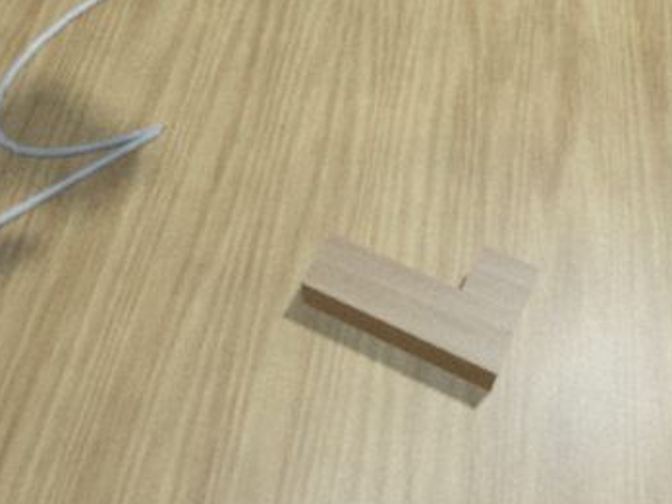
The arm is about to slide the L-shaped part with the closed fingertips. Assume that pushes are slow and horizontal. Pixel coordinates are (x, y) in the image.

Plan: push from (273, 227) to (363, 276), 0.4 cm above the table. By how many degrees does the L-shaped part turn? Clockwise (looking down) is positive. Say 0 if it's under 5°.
0

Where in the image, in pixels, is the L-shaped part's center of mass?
(428, 305)

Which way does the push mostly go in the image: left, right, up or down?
right
